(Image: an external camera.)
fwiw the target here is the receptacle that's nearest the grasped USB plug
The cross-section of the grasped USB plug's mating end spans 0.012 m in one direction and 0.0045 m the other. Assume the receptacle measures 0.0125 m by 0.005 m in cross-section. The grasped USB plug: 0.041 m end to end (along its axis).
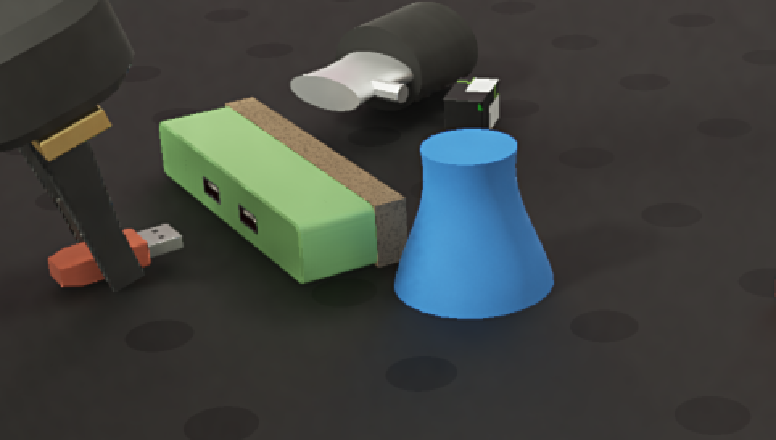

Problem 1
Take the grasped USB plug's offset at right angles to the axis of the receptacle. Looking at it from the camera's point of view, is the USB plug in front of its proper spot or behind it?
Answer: behind
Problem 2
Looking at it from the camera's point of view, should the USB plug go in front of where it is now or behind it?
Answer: front
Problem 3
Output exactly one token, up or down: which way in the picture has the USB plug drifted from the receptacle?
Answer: up
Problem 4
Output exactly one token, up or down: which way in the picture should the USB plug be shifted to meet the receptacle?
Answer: down
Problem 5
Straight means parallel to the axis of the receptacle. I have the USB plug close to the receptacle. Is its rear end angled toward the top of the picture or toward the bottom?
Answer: Bottom
